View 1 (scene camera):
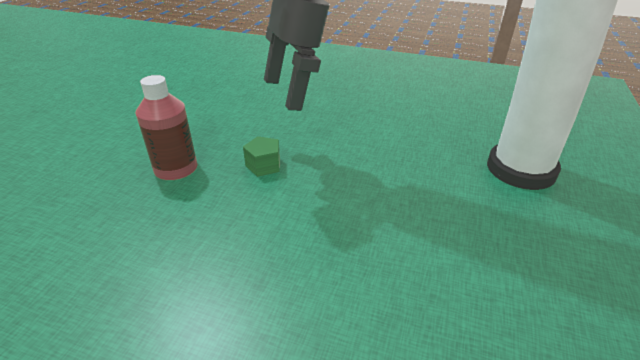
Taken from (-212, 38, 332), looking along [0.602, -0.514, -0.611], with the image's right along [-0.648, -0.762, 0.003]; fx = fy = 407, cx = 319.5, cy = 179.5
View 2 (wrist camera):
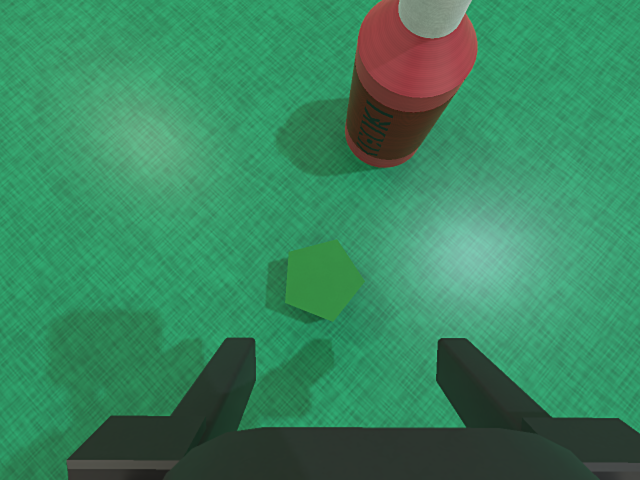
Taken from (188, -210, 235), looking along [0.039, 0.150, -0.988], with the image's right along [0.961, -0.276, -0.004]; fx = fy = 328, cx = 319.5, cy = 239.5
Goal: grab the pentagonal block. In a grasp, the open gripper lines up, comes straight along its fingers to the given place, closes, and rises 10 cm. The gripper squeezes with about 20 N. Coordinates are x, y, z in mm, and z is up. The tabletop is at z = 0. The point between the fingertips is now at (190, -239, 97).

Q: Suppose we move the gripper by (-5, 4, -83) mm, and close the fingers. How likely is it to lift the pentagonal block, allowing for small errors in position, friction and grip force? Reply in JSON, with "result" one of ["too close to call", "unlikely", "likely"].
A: {"result": "unlikely"}
